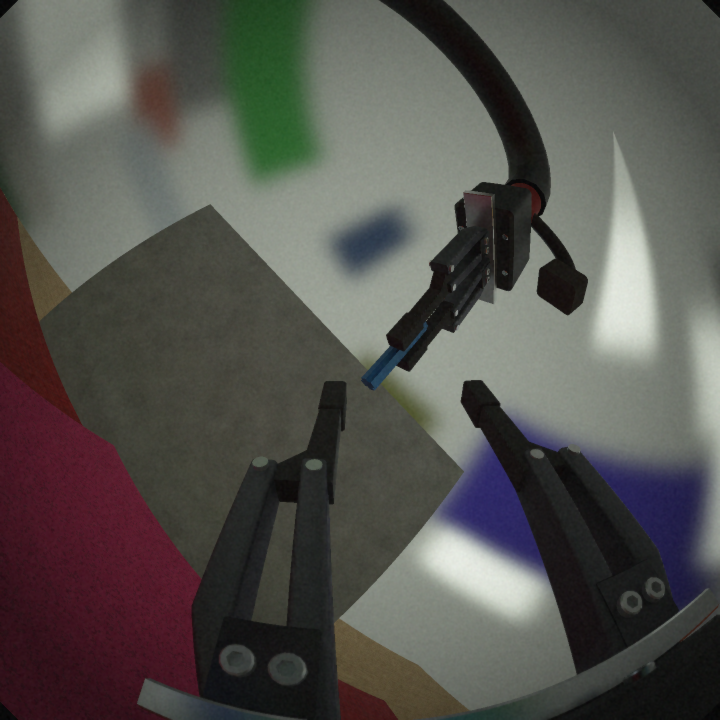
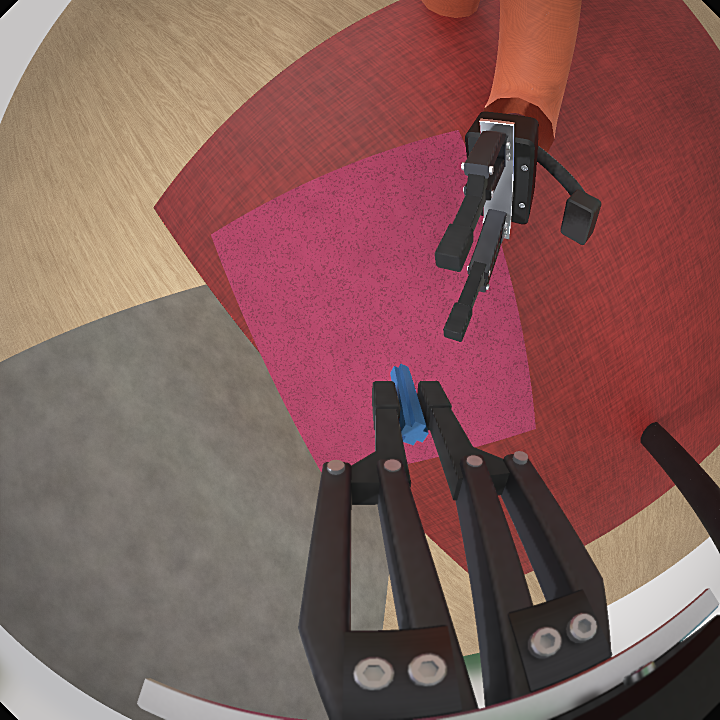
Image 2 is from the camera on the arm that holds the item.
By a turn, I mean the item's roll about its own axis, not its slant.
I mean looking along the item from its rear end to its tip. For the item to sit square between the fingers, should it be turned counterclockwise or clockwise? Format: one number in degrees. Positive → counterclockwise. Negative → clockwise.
24

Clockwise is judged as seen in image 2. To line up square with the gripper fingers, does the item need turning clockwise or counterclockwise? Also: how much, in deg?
counterclockwise, 24°

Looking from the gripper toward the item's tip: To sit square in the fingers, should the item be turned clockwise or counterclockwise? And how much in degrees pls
counterclockwise, 24°

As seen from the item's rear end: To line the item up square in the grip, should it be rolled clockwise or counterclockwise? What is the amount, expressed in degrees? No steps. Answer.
counterclockwise, 24°
